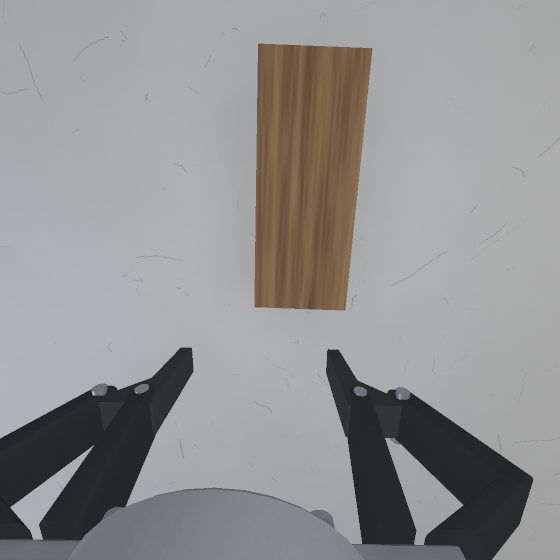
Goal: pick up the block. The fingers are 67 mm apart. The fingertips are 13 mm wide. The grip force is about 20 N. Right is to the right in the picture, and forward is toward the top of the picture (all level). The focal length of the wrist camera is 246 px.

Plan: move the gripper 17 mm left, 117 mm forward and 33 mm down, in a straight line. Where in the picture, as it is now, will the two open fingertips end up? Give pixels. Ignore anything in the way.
(164, 124) and (292, 125)

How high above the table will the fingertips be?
1 mm

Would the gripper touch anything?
Yes.

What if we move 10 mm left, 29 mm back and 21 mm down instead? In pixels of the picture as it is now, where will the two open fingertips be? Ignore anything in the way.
(193, 384) and (302, 385)

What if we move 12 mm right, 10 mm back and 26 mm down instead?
(228, 350) and (337, 352)
